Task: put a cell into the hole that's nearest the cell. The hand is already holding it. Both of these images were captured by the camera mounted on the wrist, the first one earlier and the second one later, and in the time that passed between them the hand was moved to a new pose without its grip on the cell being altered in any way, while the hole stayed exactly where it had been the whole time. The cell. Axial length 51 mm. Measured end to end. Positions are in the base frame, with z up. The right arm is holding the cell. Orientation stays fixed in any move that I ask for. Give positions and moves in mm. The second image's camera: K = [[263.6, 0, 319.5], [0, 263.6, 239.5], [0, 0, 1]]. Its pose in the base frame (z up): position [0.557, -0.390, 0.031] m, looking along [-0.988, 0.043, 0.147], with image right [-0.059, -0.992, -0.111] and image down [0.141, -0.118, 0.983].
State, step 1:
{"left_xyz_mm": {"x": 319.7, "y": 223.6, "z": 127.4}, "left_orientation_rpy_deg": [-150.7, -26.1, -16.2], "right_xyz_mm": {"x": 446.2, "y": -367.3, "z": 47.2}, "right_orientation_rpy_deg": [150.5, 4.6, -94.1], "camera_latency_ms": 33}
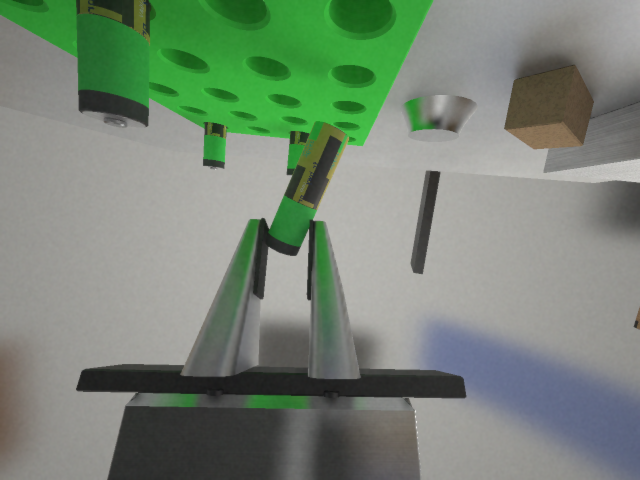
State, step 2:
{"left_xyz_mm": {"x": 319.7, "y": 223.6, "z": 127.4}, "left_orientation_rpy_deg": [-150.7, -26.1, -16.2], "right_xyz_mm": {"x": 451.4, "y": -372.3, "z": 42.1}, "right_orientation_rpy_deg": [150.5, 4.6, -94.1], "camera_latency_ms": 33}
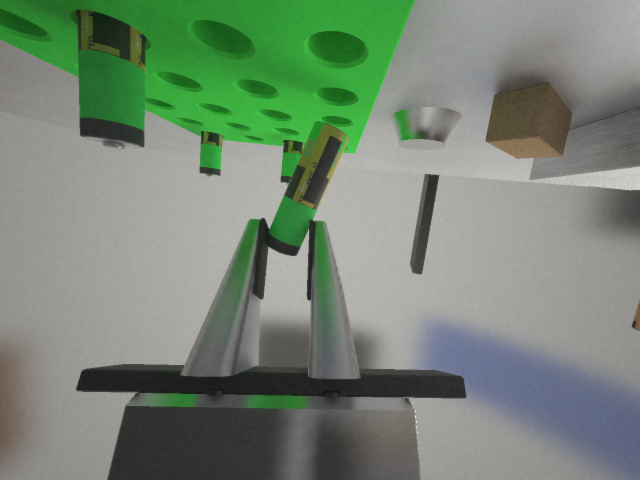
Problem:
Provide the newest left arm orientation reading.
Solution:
[-150.7, -26.1, -16.2]

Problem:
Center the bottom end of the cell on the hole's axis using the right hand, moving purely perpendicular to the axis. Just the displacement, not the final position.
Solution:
{"x": 0.1, "y": 0.1, "z": 0.0}

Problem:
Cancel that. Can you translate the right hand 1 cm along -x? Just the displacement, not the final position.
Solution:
{"x": -10.0, "y": 0.0, "z": 0.0}
